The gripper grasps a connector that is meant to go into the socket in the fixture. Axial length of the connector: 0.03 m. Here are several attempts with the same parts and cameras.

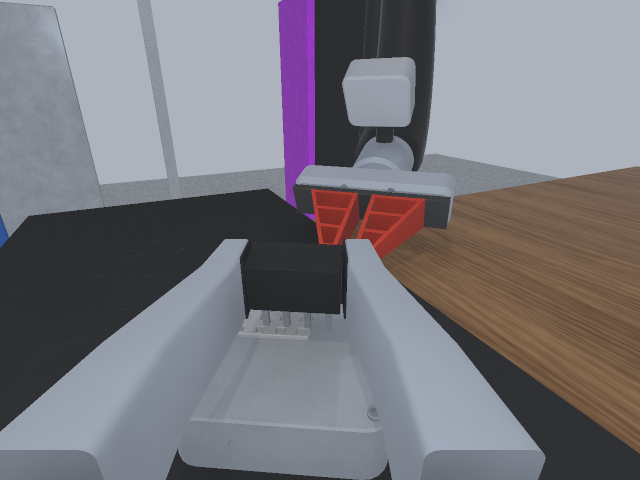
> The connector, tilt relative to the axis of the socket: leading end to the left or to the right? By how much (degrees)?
2 degrees right
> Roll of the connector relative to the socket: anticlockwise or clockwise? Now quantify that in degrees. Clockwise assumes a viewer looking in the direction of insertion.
1 degree clockwise
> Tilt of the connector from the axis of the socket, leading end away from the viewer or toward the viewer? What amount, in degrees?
9 degrees away

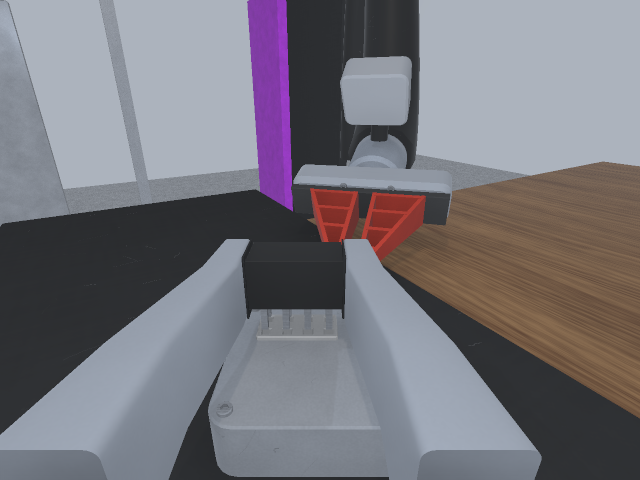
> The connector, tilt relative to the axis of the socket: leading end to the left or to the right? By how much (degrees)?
0 degrees
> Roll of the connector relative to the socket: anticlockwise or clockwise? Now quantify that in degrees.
0 degrees
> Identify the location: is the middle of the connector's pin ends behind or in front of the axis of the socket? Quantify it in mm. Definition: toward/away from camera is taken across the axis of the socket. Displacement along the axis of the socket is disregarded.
0 mm
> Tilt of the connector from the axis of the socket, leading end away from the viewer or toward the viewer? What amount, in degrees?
0 degrees

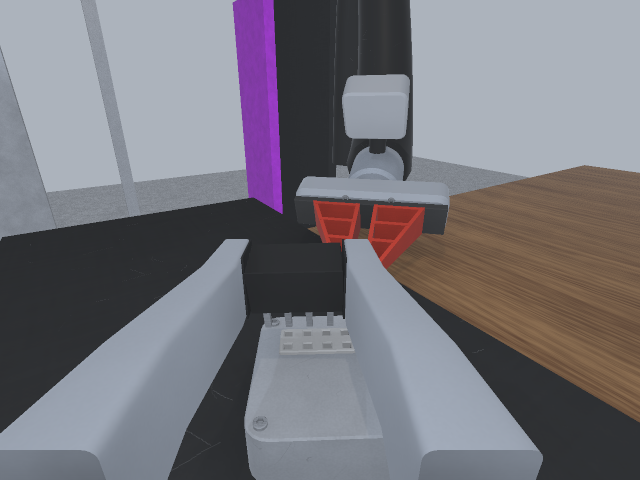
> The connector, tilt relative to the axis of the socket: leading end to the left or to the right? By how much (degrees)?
2 degrees right
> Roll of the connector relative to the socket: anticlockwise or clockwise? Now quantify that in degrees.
2 degrees clockwise
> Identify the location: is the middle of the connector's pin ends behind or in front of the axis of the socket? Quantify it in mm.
0 mm
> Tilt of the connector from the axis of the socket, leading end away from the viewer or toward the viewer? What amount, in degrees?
11 degrees away

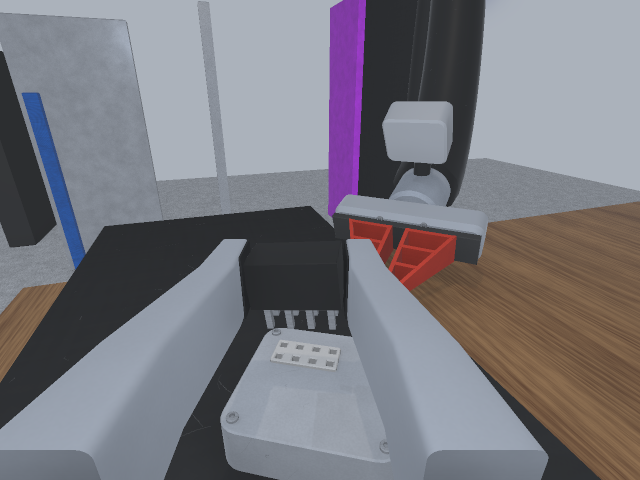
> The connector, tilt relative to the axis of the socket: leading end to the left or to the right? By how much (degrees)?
6 degrees right
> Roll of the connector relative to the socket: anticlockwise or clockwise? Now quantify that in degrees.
3 degrees anticlockwise
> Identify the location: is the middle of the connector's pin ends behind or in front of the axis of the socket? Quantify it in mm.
15 mm in front
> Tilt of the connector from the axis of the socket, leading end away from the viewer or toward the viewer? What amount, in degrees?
2 degrees away

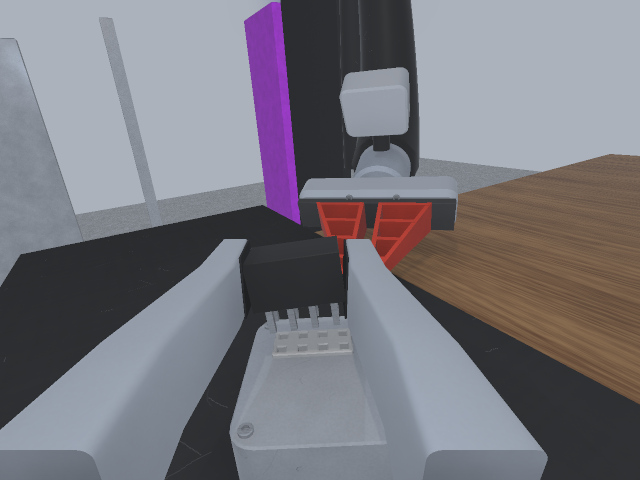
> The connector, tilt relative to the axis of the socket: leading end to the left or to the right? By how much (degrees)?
5 degrees right
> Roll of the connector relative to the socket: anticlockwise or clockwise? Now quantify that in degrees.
0 degrees
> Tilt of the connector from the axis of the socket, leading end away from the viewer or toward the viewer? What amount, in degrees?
2 degrees toward
